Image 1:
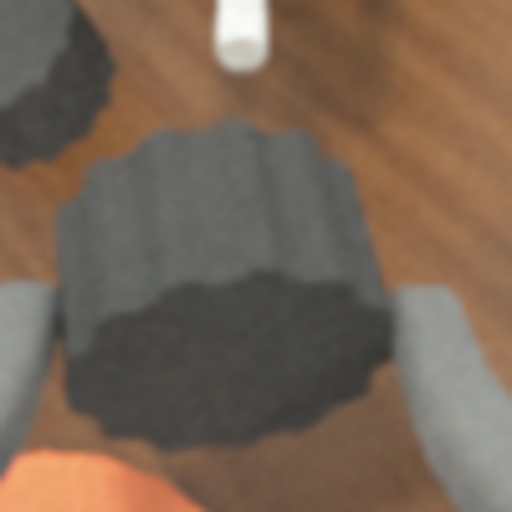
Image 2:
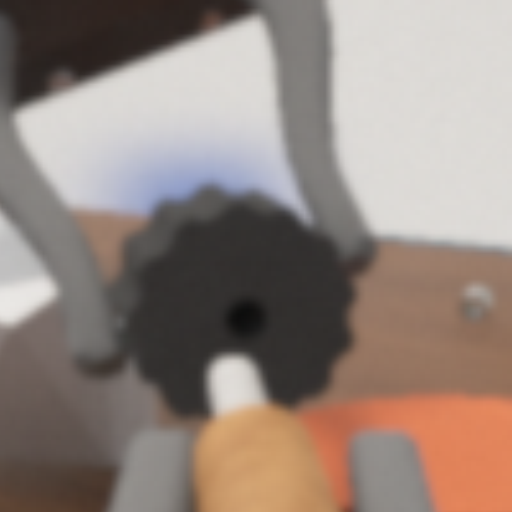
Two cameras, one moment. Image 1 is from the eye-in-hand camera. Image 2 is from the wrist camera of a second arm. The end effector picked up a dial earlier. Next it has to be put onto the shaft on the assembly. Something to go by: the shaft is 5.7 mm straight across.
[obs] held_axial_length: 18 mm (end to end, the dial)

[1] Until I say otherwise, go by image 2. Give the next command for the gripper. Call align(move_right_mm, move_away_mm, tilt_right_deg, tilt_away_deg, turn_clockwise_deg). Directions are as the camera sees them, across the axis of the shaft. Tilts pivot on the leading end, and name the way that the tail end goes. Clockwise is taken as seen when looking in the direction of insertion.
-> align(-3.7, -1.7, 9, -1, 0)
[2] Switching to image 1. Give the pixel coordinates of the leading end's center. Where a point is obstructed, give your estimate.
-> [208, 223]
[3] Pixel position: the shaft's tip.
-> [241, 52]
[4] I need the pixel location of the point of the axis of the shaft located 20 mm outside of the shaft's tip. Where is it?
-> [241, 181]
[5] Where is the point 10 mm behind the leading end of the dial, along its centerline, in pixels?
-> [221, 301]
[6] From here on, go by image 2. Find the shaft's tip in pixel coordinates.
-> [233, 380]
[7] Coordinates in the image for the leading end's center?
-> [246, 319]
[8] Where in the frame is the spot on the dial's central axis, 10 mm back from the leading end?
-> [229, 302]
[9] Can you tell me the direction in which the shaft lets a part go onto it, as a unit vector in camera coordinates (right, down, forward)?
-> [0.15, 0.26, -0.95]
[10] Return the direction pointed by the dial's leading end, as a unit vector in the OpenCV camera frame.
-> [0.29, 0.20, -0.94]
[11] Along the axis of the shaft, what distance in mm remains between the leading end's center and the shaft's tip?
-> 24.2 mm
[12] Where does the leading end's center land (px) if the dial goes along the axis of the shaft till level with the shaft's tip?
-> [267, 383]
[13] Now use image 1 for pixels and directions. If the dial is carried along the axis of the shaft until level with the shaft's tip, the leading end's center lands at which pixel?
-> [212, 64]
